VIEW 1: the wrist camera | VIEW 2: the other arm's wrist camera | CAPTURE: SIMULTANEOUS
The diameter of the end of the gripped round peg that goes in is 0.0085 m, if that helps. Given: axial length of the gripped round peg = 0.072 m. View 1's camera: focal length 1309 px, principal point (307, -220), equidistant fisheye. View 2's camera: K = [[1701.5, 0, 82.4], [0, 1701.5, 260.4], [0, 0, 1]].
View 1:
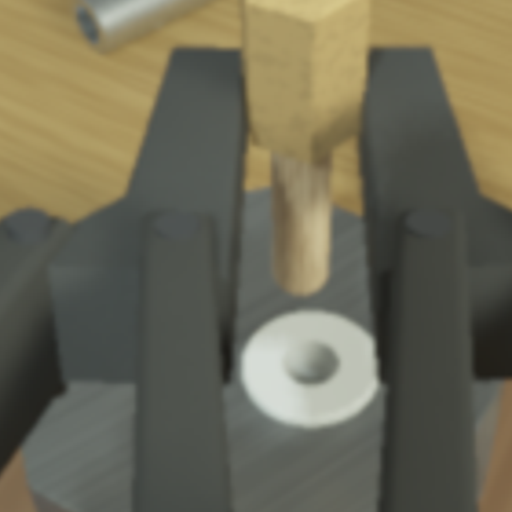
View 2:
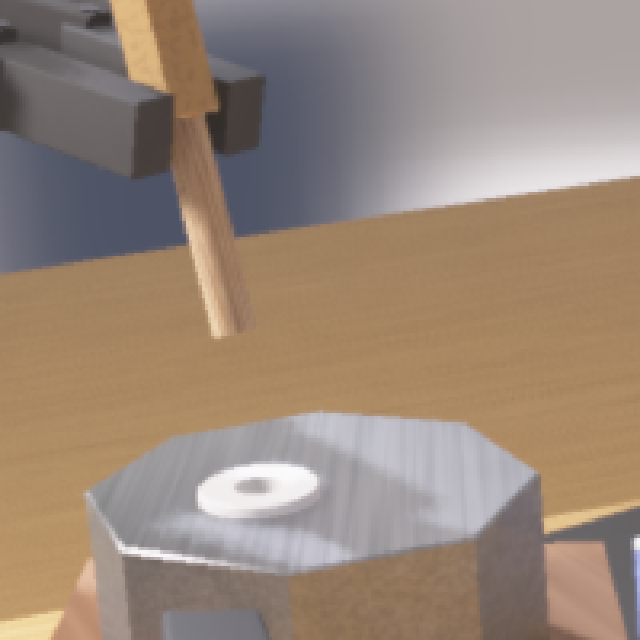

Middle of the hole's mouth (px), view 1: (310, 362)
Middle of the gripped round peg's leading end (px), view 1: (300, 270)
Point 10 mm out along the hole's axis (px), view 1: (310, 328)
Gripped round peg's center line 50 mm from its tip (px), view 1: (302, 81)
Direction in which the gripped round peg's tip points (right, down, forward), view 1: [-0.01, 0.77, 0.64]
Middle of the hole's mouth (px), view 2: (258, 485)
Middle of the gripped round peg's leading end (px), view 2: (235, 331)
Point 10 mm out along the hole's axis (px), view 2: (253, 436)
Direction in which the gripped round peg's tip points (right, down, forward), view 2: [0.25, 0.97, 0.06]
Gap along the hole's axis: 30.4 mm
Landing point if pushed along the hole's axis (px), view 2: (249, 478)
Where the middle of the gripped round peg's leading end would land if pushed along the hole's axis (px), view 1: (301, 381)

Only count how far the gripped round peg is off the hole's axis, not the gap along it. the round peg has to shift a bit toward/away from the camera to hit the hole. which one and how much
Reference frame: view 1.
away, 4.0 mm

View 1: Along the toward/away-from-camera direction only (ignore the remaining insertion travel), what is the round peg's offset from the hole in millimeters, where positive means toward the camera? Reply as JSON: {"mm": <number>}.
{"mm": 4.0}

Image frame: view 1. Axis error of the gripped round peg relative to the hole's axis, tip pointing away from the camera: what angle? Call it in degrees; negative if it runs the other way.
11

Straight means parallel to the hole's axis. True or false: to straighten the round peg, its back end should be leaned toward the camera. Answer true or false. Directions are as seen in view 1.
false
